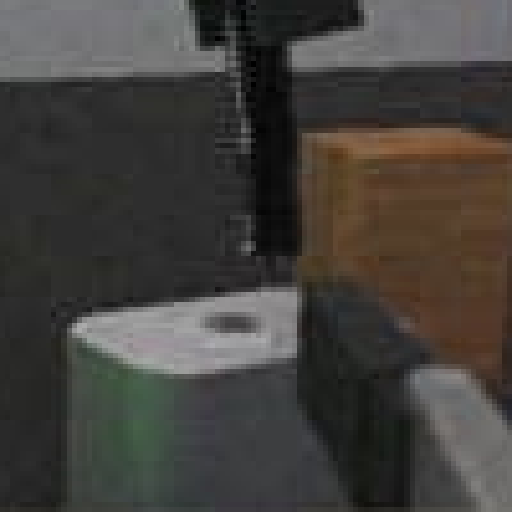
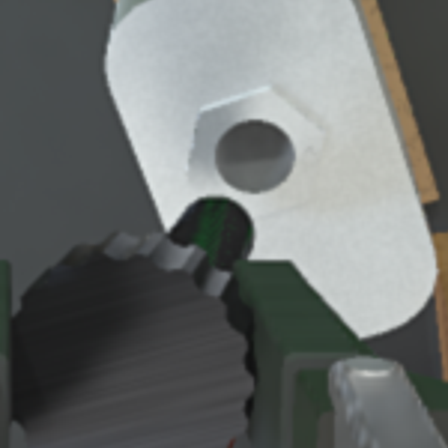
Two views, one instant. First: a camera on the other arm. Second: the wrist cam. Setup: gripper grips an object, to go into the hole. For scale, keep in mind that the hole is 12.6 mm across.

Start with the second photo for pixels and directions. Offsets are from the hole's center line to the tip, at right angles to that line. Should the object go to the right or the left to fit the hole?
It should go to the right.

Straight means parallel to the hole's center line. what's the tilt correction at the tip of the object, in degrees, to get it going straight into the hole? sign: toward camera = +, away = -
+11°

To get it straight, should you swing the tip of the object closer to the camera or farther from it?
closer

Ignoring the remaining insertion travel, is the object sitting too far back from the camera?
Yes.

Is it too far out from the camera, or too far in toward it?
Too far out from the camera, 5.6 mm.

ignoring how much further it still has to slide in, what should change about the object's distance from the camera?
make it closer

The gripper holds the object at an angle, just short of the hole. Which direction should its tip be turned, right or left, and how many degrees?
Left, 8 degrees

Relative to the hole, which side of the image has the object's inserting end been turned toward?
Right
